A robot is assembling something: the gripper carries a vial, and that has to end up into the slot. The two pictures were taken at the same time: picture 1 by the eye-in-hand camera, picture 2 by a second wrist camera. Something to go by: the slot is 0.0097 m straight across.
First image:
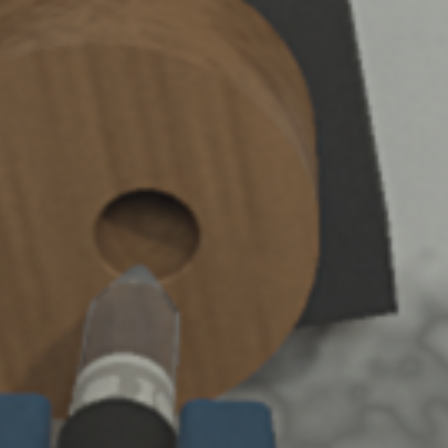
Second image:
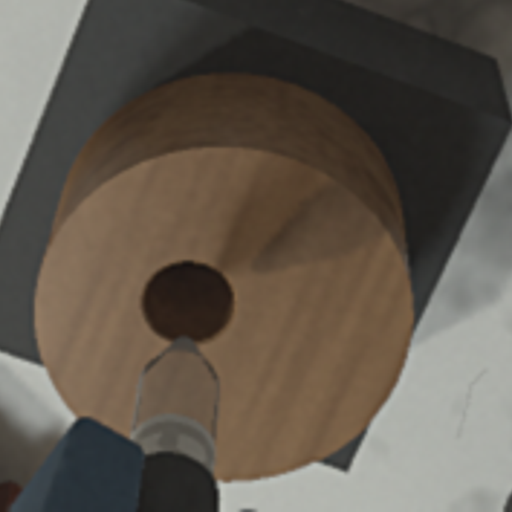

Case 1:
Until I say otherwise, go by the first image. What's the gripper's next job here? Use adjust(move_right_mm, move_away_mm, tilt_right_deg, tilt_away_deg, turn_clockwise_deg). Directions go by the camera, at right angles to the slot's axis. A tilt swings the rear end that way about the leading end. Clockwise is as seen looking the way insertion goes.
adjust(0.3, 0.5, 0, 0, 0)
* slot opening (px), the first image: (146, 237)
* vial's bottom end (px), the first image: (138, 274)
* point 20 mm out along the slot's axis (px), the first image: (131, 370)
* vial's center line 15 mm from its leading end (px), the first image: (126, 379)
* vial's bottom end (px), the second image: (184, 345)
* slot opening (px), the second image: (189, 303)
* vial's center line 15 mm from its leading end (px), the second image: (173, 436)
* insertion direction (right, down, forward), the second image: [0.00, -0.27, 0.96]
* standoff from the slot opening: 7.0 mm
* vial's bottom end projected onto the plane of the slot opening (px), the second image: (188, 308)
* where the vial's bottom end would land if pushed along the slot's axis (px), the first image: (144, 231)
